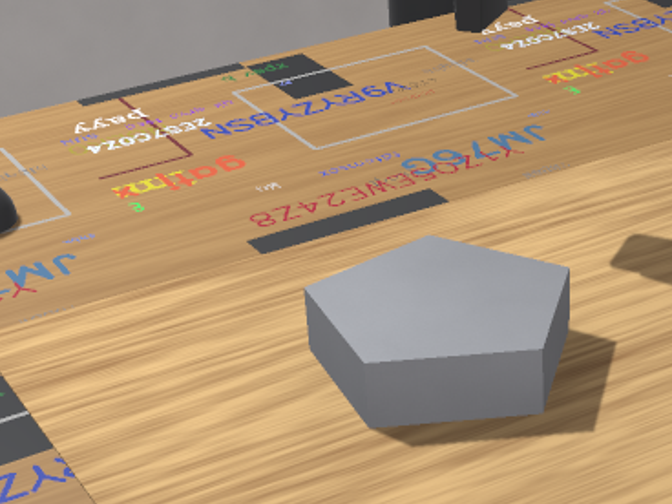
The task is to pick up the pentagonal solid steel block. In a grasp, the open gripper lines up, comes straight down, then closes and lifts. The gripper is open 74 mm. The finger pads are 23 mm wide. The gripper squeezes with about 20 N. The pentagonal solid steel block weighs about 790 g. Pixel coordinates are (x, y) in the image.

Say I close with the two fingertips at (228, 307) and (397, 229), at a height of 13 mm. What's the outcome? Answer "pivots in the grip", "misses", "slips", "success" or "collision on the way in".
misses
